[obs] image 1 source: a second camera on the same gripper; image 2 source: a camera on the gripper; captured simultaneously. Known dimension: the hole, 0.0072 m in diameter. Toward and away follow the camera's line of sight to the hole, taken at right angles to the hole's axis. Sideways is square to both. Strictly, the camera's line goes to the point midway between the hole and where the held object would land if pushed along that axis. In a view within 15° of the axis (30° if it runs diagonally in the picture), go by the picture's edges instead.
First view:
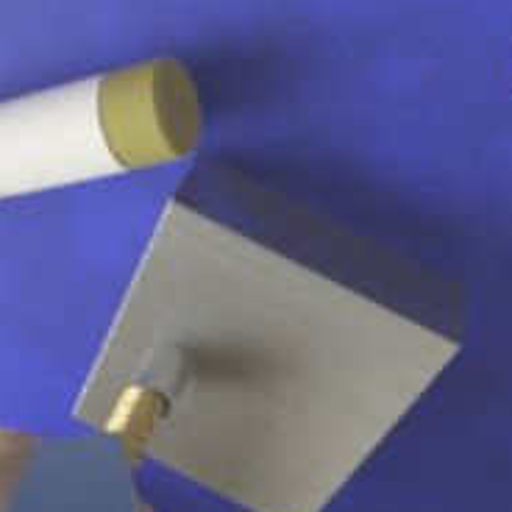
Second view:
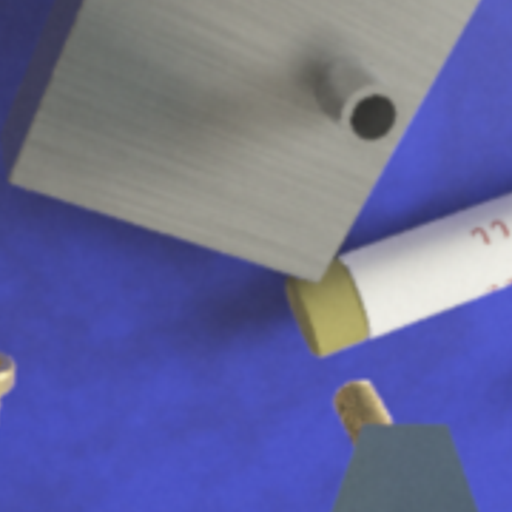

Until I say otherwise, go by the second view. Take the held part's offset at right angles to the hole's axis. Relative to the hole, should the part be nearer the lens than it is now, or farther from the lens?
Nearer
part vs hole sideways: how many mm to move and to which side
25 mm, right
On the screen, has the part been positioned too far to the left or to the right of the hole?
It has been positioned too far to the left.
